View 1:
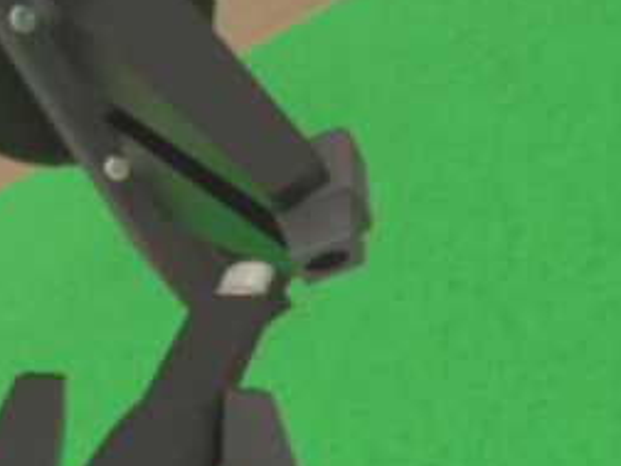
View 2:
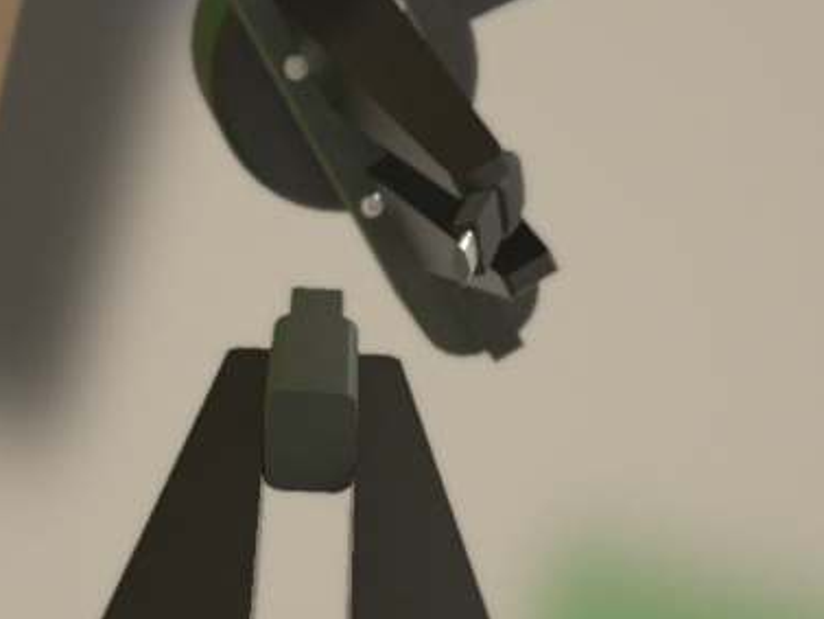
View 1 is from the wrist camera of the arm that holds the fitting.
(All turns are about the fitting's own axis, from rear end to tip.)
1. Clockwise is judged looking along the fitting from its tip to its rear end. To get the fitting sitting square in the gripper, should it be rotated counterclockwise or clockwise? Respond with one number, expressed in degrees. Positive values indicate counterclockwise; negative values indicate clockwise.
14
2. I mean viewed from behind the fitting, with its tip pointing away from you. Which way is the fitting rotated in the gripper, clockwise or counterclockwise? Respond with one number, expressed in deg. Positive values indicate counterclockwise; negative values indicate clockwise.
14
